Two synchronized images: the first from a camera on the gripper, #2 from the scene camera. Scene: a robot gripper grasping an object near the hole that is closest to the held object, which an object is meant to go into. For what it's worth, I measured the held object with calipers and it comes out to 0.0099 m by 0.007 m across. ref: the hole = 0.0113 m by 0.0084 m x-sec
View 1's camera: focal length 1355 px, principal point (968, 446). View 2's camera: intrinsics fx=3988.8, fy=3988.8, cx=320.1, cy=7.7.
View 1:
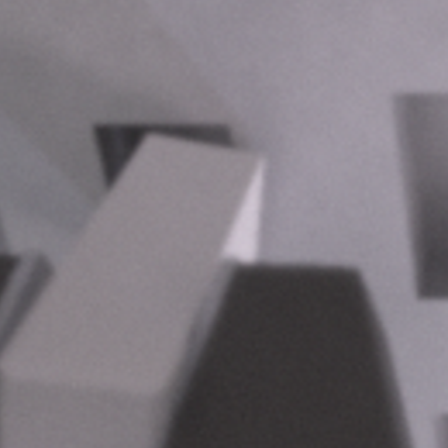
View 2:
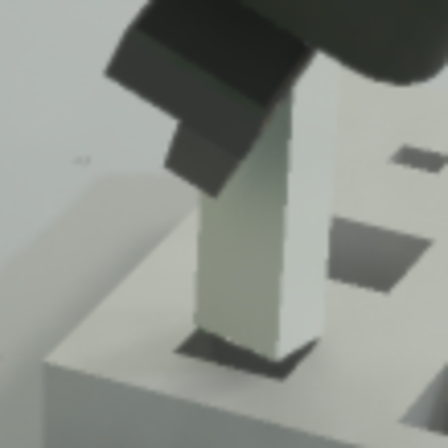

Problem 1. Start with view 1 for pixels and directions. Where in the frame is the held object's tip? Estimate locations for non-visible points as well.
(203, 209)
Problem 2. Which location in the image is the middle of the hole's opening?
(177, 203)
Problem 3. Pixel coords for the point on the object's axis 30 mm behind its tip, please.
(105, 412)
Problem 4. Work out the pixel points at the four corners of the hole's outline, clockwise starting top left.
(91, 123), (228, 123), (257, 276), (128, 279)
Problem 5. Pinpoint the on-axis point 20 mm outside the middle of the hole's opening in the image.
(100, 318)
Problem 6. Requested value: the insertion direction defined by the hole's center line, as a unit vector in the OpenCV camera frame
[-0.26, -0.49, 0.83]
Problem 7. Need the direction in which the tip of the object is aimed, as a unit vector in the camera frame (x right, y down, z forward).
[-0.29, -0.50, 0.82]
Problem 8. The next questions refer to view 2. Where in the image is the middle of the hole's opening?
(247, 346)
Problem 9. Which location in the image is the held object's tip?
(257, 333)
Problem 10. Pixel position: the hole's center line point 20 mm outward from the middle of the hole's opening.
(252, 157)
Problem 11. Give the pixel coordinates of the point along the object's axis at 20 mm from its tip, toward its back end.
(269, 143)
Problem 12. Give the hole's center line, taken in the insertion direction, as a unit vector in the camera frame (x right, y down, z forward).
[-0.03, 0.90, 0.44]
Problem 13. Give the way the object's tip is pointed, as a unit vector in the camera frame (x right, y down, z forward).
[-0.06, 0.91, 0.42]
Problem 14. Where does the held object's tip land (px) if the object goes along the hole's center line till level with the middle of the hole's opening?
(257, 338)
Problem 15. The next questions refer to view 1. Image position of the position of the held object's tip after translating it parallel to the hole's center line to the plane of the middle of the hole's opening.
(205, 206)
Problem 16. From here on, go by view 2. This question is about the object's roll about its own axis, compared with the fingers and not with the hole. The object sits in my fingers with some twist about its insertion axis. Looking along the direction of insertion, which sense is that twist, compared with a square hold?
Clockwise
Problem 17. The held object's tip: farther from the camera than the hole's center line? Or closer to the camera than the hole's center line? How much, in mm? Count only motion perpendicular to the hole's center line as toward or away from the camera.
farther, 1.4 mm
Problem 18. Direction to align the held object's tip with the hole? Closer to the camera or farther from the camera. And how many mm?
closer, 1.4 mm
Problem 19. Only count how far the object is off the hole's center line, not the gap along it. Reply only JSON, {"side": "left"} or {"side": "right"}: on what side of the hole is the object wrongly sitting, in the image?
{"side": "right"}
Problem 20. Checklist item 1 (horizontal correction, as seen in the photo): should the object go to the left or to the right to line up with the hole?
Left
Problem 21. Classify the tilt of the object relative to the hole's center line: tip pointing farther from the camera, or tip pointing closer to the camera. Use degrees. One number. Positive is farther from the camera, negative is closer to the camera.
-1
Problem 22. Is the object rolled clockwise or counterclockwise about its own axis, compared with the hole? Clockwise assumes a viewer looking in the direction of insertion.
clockwise
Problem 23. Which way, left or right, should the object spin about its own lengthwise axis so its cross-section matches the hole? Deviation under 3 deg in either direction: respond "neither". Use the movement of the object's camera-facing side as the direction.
right
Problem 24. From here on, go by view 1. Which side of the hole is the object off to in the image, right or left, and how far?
Right, 1.7 mm
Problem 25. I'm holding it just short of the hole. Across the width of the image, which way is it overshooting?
To the right.
